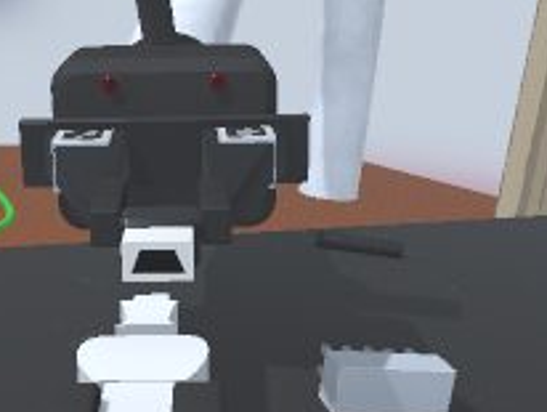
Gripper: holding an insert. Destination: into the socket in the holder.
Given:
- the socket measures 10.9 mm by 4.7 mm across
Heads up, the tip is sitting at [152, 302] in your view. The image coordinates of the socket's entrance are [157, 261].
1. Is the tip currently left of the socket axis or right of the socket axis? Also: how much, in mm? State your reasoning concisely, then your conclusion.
Tip at [152, 302], socket at [157, 261]
Gap along the axis ≈ 23.3 mm
Pushed straight in, it lands at [157, 261]
Its miss has a component of 0.0 px left
Scale that way ≈ 4.6 px/mm
Offset = 0.0 / 4.6 = 0.0 mm
Answer: 0.0 mm

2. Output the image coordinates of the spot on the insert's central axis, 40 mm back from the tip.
[138, 404]

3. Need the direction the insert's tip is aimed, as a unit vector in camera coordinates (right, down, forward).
[0.00, -0.33, 0.94]

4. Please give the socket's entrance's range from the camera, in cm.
19.5 cm

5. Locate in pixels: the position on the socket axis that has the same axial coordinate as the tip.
[152, 302]
